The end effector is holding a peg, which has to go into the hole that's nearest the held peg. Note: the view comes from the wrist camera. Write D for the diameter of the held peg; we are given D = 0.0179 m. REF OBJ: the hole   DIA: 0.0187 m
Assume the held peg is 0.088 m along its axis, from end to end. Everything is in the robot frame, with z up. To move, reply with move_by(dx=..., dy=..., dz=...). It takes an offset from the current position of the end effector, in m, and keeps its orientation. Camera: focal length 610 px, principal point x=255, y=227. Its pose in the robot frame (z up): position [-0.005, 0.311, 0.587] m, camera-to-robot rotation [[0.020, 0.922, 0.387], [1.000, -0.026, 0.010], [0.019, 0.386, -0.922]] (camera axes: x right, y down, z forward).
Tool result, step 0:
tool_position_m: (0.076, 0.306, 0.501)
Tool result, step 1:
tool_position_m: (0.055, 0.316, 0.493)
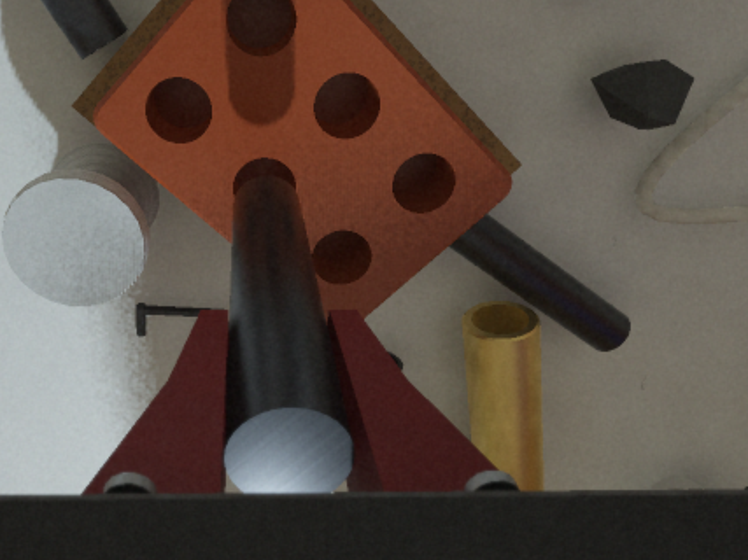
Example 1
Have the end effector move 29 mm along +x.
move_by(dx=0.029, dy=0.000, dz=0.000)
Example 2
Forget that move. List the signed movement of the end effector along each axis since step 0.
(-0.021, 0.010, -0.008)
